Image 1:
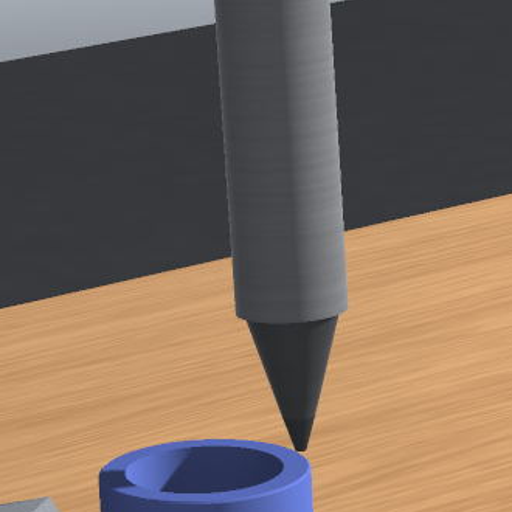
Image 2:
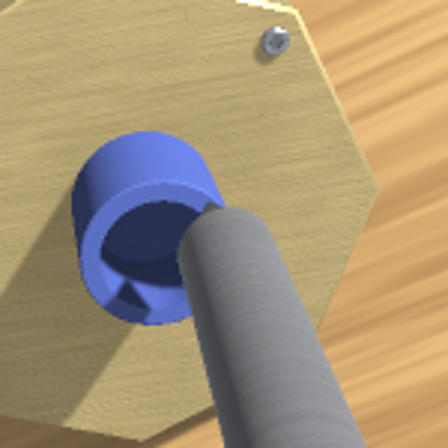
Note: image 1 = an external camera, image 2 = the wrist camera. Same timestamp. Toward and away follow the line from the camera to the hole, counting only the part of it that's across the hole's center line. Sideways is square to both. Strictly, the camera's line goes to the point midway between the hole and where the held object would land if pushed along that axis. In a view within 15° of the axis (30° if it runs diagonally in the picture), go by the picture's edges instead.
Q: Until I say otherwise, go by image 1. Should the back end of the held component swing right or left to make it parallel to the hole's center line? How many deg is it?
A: Right, 1°

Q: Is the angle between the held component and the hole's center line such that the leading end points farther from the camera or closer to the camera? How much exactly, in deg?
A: Closer, 2°

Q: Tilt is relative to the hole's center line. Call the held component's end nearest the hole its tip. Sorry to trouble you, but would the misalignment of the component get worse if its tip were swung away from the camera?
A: No

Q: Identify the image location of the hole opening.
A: [204, 469]

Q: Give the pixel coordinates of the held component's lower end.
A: [300, 450]

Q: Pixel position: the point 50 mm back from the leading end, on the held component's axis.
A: [281, 147]

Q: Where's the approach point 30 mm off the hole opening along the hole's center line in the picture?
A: [194, 291]

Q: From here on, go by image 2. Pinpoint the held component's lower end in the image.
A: [209, 205]

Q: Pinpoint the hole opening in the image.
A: [158, 256]

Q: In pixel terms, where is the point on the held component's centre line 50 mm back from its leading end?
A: [247, 317]

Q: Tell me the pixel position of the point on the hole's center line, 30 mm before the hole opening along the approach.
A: [177, 322]

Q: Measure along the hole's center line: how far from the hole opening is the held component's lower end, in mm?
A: 2.4 mm

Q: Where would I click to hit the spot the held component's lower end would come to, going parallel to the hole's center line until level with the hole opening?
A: [207, 201]

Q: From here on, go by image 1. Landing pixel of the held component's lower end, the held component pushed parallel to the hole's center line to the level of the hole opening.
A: [301, 464]

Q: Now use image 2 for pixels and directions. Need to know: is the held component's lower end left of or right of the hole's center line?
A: Right

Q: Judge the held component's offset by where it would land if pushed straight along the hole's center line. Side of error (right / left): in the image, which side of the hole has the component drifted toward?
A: Right
